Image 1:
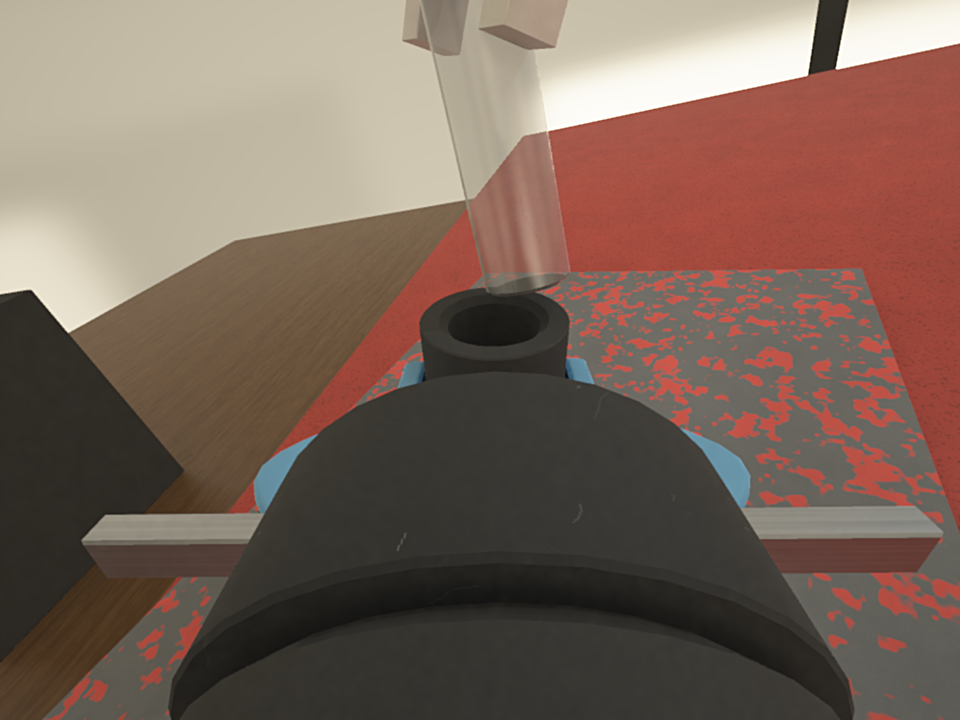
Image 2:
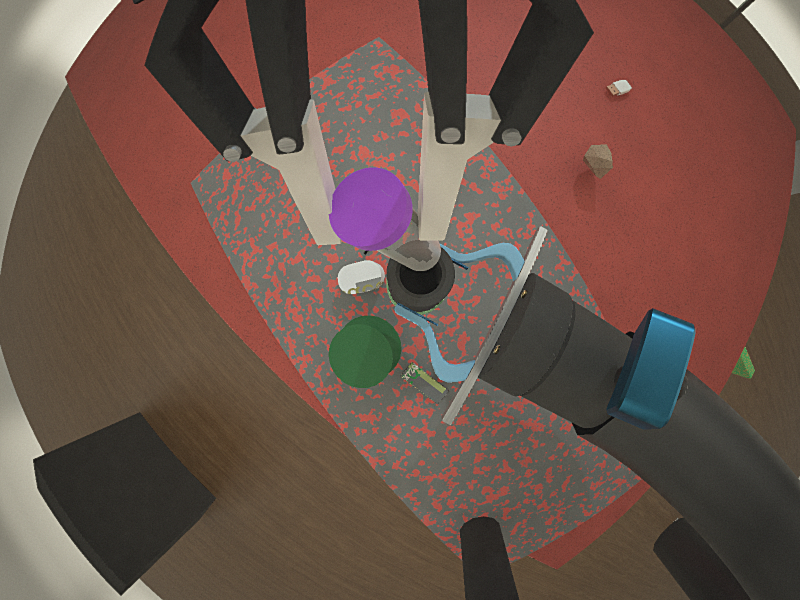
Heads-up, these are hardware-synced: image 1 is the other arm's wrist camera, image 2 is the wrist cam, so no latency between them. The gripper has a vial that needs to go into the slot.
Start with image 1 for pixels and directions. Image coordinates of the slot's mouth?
(493, 317)
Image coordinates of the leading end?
(528, 284)
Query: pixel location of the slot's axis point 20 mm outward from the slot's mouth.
(492, 238)
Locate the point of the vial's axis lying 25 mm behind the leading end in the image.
(507, 179)
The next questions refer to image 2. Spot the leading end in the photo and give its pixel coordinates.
(421, 251)
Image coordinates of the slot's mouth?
(421, 272)
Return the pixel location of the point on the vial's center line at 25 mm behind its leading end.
(408, 241)
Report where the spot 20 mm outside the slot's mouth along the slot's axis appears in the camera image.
(423, 264)
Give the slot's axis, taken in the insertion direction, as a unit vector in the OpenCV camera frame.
[0.00, 0.11, 0.99]
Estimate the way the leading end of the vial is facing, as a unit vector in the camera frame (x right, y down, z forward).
[0.28, 0.04, 0.96]
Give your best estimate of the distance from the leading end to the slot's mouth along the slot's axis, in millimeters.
6
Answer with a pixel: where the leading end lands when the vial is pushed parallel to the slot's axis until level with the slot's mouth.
(420, 254)
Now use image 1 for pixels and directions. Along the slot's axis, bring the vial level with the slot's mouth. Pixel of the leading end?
(527, 307)
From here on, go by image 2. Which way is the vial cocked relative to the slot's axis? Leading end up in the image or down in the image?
Up
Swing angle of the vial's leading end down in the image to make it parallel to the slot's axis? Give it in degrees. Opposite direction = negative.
+4
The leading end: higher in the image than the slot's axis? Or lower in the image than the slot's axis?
Higher
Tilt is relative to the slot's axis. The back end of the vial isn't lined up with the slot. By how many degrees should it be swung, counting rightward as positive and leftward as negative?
+17°
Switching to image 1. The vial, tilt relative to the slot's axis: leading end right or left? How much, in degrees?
12° right
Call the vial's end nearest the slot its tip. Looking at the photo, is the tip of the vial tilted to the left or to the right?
To the right.
